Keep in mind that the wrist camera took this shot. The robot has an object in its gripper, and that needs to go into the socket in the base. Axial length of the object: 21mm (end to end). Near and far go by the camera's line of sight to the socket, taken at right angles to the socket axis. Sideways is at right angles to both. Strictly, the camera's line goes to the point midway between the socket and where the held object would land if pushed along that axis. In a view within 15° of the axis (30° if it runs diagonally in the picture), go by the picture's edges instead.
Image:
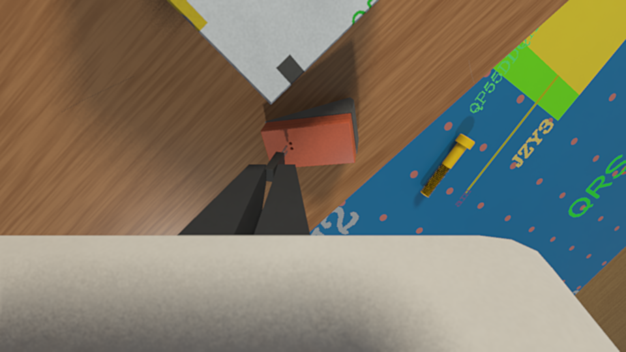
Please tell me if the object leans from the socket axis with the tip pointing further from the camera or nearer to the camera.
nearer

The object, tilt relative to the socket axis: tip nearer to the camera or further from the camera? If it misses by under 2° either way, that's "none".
nearer

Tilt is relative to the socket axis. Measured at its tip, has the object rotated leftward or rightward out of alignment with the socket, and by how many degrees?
Rightward, 5°

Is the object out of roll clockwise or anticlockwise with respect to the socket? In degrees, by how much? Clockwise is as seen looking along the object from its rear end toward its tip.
Hard to tell from this view: probably between 36° clockwise and 2° clockwise. A closer look or another angle would help.

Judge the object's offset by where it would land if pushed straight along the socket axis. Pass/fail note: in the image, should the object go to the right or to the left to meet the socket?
To the right

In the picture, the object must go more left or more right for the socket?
More right
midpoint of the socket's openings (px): (291, 146)
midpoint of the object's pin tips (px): (286, 148)
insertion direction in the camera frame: [0.16, -0.56, 0.81]
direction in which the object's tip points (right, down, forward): [0.26, -0.56, 0.78]
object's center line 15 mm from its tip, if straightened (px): (278, 167)
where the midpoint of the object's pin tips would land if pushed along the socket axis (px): (288, 144)
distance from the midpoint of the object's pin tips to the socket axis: 1.2 mm
